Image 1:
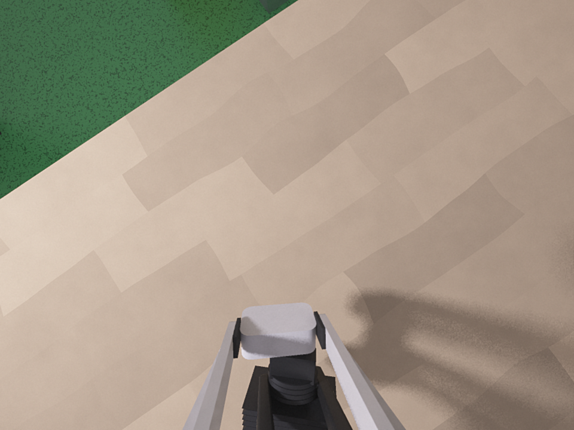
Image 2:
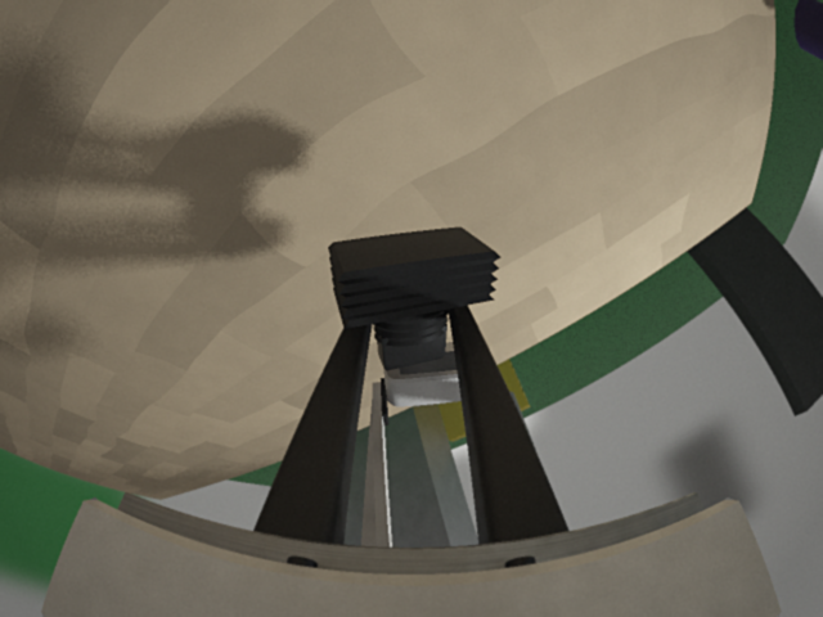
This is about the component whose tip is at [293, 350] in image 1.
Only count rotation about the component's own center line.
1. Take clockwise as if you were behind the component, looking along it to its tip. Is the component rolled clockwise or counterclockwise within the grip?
Counterclockwise

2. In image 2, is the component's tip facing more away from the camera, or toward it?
Away

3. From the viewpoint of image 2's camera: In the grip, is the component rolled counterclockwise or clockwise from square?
Counterclockwise
